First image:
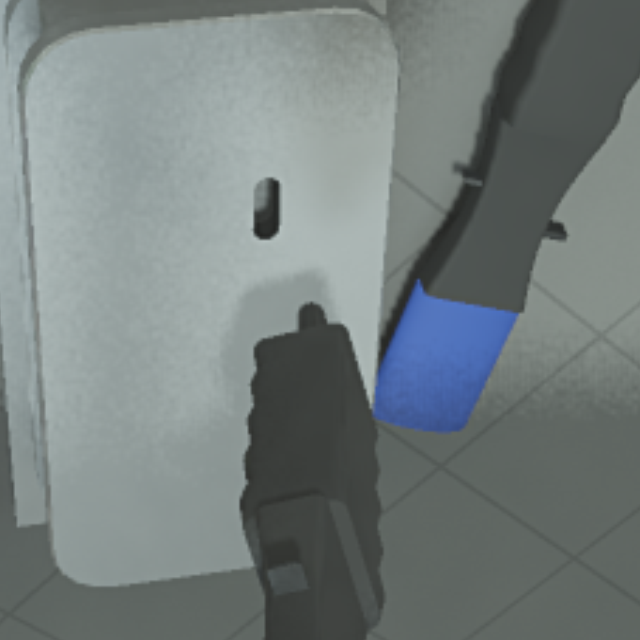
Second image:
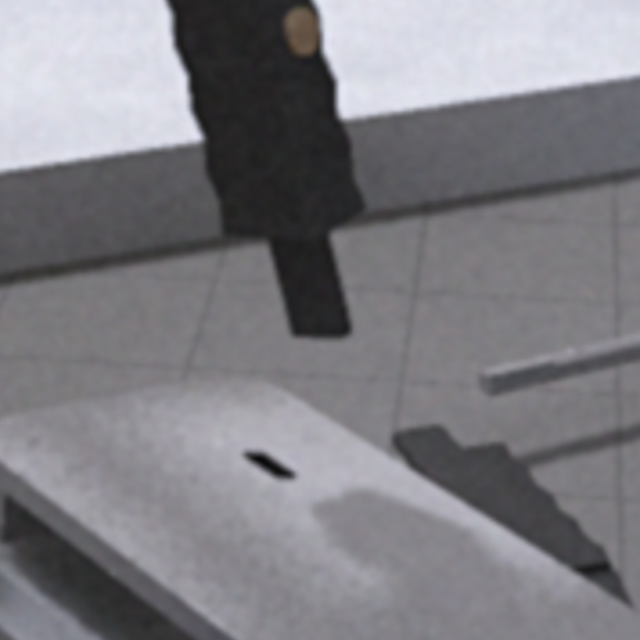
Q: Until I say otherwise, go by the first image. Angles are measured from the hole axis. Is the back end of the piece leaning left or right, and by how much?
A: Left, 10°
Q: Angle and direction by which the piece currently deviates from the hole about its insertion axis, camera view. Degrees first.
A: 16° counterclockwise
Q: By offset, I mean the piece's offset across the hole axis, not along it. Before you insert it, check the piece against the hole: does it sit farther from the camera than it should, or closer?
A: Farther
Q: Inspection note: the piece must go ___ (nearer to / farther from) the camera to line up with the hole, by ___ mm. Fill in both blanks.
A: Nearer to, 4.7 mm
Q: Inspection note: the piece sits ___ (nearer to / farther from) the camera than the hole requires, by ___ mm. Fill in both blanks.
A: Farther from, 4.7 mm
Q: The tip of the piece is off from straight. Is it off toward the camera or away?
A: away
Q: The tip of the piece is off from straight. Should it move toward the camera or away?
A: toward
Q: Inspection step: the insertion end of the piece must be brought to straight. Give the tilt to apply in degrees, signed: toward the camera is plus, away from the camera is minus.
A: 16°
